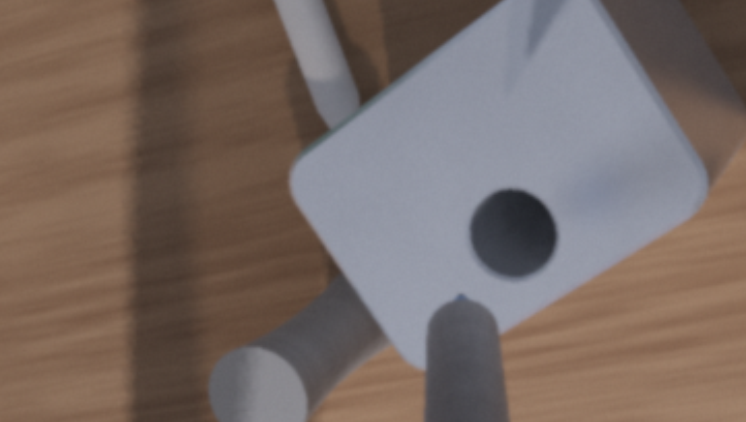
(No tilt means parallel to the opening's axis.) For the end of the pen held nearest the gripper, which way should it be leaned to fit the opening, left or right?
left
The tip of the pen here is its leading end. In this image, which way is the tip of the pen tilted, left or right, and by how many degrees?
Left, 18 degrees
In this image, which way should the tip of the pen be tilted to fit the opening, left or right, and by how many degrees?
Right, 18 degrees
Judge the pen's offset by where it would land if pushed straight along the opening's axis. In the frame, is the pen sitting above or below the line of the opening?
Below
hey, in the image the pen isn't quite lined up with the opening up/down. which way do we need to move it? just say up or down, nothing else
up
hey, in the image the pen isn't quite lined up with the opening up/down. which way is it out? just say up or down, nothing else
down
